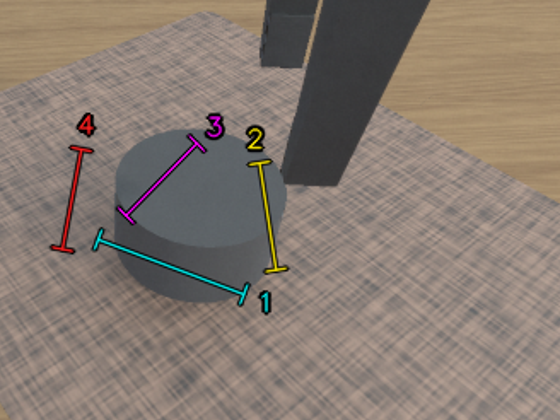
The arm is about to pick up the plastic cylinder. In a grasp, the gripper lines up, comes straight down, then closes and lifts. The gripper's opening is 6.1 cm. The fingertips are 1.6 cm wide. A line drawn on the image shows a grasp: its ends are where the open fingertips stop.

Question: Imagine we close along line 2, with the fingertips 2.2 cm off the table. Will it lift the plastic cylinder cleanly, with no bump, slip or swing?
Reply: No.
